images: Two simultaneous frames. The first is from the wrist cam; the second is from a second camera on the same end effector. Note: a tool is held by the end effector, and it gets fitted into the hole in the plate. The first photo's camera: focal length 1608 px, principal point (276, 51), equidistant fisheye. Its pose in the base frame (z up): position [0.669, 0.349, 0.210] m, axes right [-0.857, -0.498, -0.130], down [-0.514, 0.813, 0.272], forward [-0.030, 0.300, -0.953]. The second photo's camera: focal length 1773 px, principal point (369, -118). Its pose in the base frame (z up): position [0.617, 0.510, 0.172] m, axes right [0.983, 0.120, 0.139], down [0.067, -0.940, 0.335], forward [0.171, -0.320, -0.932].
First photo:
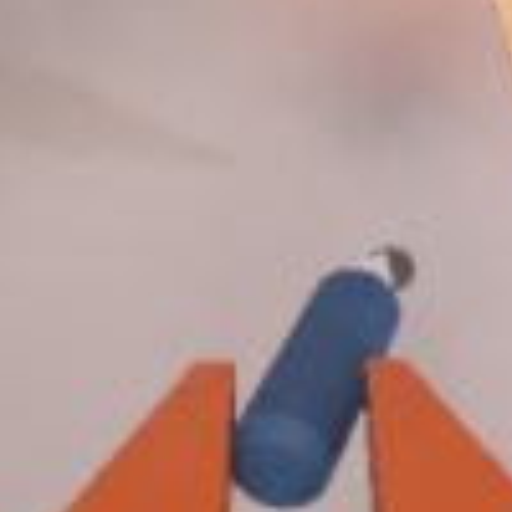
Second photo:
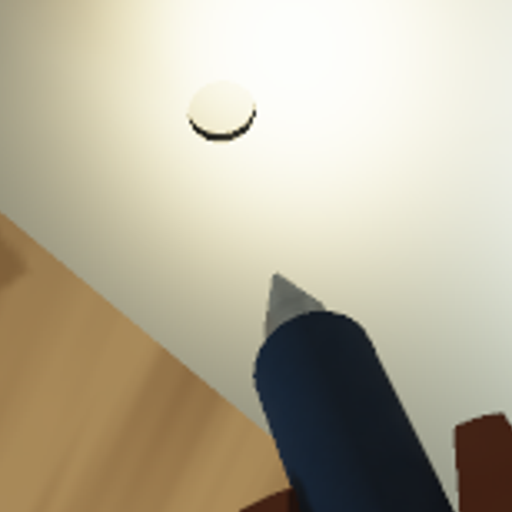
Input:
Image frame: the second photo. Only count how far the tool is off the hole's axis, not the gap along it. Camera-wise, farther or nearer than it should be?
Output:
Farther
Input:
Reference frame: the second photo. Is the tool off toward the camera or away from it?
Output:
away
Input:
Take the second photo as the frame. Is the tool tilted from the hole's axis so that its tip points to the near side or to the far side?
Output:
Far side
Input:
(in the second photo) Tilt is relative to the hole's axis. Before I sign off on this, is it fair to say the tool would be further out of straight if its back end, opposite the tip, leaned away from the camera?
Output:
No
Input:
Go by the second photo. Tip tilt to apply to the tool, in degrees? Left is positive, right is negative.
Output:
-7°
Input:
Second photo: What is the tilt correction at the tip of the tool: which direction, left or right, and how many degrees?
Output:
Right, 7°
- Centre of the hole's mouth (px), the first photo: (390, 270)
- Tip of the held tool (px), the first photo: (382, 256)
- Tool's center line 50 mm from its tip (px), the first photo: (278, 460)
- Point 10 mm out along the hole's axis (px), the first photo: (385, 301)
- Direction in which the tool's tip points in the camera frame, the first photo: [0.26, -0.27, 0.93]
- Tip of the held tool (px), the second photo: (276, 277)
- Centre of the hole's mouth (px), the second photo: (222, 111)
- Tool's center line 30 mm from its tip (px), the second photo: (355, 464)
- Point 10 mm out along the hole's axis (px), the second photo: (228, 159)
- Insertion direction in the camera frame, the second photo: [-0.14, -0.34, 0.93]
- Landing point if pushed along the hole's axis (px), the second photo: (261, 185)
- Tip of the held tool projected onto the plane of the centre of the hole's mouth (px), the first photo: (391, 205)
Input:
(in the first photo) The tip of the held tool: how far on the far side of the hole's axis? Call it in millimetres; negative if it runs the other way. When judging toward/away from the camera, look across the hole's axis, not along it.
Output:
-9.3
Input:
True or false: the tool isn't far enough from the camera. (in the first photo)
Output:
True
